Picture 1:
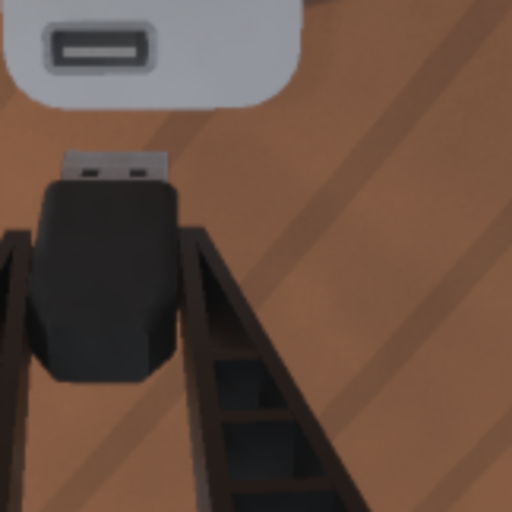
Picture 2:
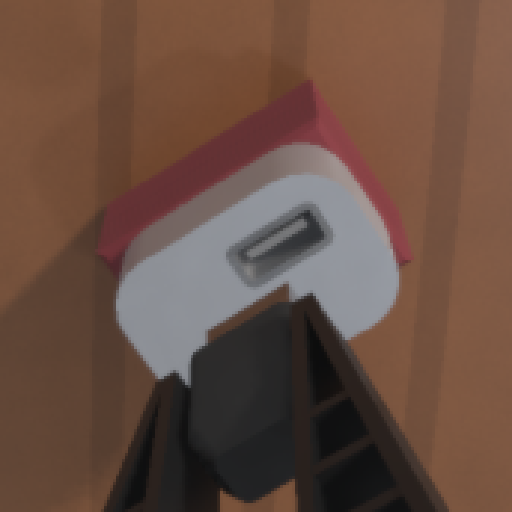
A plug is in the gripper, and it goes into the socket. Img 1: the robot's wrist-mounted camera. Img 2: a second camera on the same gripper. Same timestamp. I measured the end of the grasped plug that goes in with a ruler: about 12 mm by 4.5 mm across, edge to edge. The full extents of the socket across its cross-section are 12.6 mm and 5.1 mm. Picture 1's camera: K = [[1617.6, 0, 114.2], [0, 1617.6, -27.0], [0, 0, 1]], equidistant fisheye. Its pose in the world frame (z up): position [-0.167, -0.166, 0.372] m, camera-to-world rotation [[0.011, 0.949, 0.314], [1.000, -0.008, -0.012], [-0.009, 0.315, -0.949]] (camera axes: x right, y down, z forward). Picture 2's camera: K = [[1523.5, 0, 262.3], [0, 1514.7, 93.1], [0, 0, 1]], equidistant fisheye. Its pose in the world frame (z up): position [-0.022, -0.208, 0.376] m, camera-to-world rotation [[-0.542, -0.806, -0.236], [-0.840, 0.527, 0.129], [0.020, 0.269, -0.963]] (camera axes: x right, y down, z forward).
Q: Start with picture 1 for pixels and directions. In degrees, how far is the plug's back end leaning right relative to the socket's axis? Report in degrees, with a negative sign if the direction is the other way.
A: -2

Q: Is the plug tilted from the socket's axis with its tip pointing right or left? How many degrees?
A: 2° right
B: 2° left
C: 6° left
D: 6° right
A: A

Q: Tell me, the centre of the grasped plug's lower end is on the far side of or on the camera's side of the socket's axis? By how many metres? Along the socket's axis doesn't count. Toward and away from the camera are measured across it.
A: Far side, 0.0033 m

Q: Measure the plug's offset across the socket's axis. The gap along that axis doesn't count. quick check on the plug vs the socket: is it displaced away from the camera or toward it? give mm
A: away from the camera, 3.3 mm

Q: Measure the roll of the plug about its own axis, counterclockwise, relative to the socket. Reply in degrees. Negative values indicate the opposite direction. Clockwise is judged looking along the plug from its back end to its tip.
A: 0
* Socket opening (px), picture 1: (99, 48)
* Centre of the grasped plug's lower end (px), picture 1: (116, 167)
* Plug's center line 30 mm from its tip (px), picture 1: (103, 306)
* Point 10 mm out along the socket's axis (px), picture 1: (98, 76)
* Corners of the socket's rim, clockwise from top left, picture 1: (50, 30), (147, 29), (147, 66), (51, 66)
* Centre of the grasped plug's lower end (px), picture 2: (256, 320)
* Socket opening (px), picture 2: (280, 245)
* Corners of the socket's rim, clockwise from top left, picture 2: (232, 254), (308, 208), (327, 236), (252, 282)
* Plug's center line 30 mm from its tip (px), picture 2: (264, 424)
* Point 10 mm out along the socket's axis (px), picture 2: (282, 272)
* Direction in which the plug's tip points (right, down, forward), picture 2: [-0.03, -0.22, 0.97]
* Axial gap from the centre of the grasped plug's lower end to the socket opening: 0.0294 m
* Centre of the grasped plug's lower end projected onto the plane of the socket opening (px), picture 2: (252, 235)
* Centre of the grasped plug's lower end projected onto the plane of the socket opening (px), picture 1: (118, 72)

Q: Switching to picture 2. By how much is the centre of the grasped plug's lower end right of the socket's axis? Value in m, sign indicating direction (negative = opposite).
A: -0.0038
